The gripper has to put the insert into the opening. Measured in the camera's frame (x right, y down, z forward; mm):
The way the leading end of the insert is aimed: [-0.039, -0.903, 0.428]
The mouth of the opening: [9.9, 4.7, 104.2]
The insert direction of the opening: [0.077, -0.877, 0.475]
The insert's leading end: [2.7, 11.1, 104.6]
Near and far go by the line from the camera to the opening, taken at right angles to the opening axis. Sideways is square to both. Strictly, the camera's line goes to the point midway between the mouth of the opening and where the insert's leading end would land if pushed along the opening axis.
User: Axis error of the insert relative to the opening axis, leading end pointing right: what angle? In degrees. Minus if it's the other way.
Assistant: -7
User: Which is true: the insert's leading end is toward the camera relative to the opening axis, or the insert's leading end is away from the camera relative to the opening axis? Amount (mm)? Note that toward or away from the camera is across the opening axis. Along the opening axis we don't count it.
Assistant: 3.2 mm away
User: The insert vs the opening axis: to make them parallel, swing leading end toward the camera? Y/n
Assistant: no
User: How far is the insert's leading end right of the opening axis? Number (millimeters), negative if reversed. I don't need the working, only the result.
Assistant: -6.9
